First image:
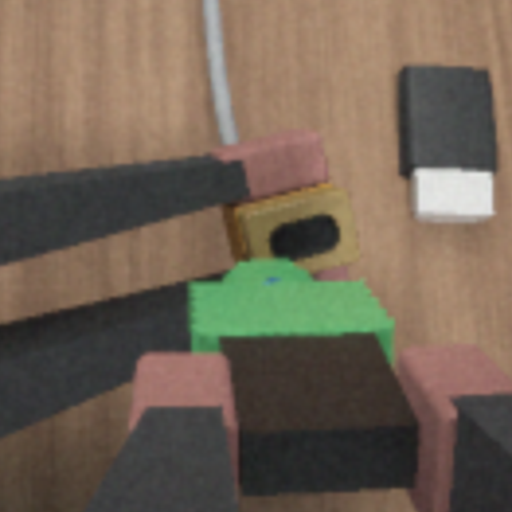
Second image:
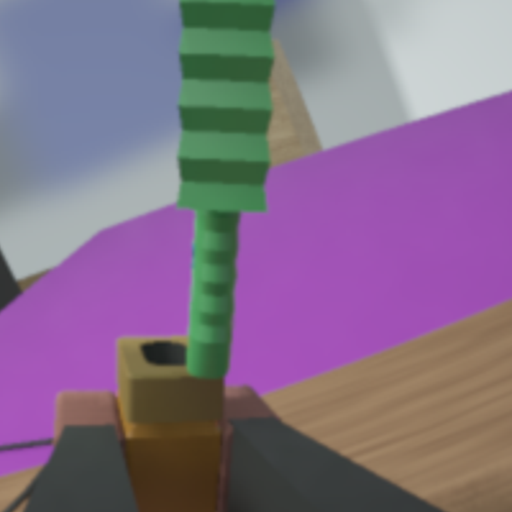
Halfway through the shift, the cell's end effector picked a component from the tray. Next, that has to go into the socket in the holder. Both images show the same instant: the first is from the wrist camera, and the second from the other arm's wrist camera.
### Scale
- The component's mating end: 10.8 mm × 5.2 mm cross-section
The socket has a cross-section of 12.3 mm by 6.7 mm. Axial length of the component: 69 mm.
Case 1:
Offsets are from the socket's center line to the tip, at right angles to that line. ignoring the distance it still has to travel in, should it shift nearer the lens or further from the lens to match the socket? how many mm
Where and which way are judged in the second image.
further from the lens, 7.2 mm

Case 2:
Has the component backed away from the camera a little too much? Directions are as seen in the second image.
No

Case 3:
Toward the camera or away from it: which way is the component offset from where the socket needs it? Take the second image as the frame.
Toward

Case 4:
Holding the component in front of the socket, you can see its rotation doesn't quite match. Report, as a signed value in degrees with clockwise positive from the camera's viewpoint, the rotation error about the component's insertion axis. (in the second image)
+12 degrees

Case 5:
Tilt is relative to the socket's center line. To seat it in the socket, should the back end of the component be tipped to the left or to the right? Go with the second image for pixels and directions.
left

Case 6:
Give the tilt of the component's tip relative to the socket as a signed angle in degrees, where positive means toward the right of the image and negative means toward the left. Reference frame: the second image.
-2°

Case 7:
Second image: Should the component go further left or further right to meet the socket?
left

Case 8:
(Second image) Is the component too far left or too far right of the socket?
right

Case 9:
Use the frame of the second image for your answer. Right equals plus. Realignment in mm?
-5.4 mm

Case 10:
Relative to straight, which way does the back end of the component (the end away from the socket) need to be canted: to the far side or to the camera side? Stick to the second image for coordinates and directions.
Far side

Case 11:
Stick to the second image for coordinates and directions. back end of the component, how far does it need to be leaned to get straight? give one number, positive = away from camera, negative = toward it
+9°
